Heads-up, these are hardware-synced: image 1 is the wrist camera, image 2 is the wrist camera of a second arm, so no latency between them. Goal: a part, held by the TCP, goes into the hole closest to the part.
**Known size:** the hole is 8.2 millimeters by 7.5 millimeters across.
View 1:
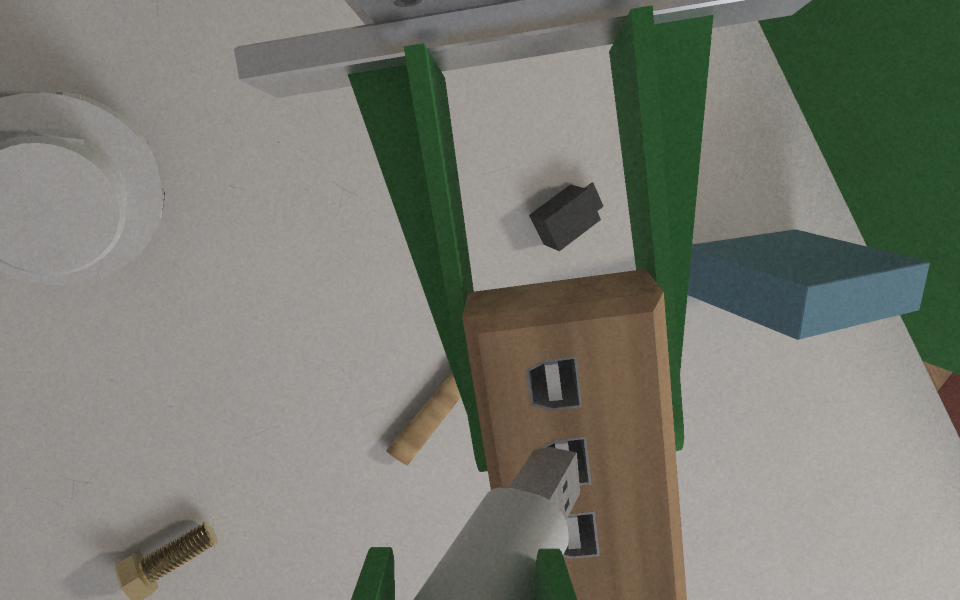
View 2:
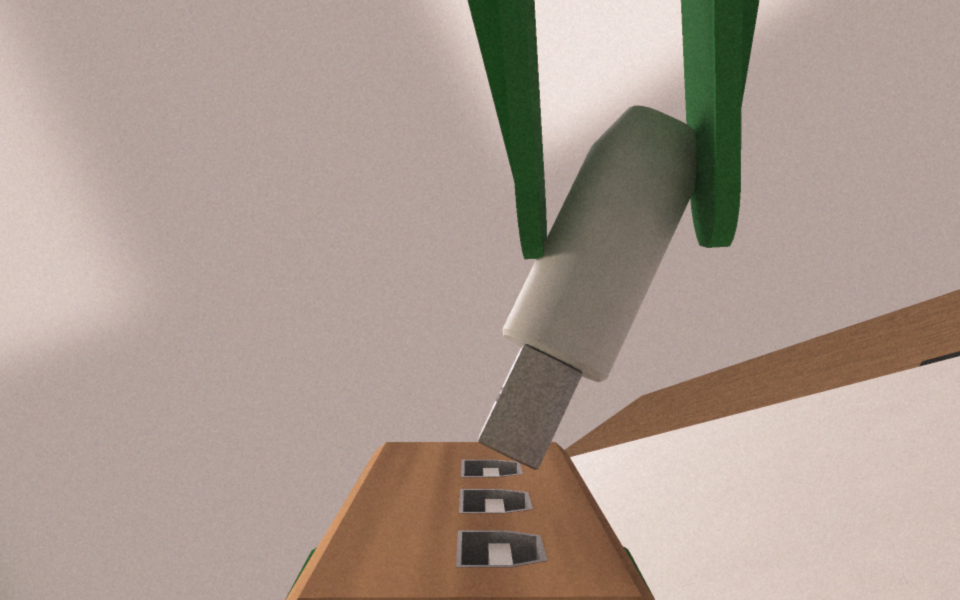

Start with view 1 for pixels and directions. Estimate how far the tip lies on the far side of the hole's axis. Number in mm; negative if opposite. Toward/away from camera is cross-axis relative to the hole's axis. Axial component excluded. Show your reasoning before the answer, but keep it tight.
View 1: tip at (557, 467), hole at (563, 463)
View 2: tip at (506, 453), hole at (495, 500)
Let g be the gap along the axis, d the offset away from view 1's camera, and s the offset to the right in view 1
s ≈ -1.2 mm
In view 1 it looks 0.5 mm out along the axis: 0.51 g + 0.86 d + 0.01 s = 0.5
In view 2 it looks 5.1 mm out along the axis: 0.95 g + 0.3 d - 0.01 s = 5.1
Solving: g = 6.4 mm, d = -3.2 mm
Answer: -3.2
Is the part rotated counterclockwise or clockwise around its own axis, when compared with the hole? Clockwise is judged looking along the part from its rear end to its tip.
clockwise
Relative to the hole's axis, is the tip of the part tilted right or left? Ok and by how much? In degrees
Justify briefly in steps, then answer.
Tip at (557, 467)
20 mm back along its center line: (503, 558)
If it were straight, that would be at (567, 547)
The difference has a component of 65.9 px left
At about 7.52 px/mm, that's 65.9 / 7.52 = 8.8 mm
Its rear end leans asin(8.8 / 20) = 26° that way, so its tip points right
Answer: 26° right
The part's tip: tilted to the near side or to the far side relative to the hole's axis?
near side
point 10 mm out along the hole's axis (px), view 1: (568, 496)
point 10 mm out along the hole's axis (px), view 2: (495, 416)
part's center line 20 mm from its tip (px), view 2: (580, 297)
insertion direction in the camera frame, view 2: [0.00, 1.00, 0.01]
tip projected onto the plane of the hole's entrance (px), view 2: (506, 509)
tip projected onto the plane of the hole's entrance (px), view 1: (554, 447)
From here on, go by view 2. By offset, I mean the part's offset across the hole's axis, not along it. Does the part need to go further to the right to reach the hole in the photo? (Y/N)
N
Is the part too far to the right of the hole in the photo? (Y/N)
Y
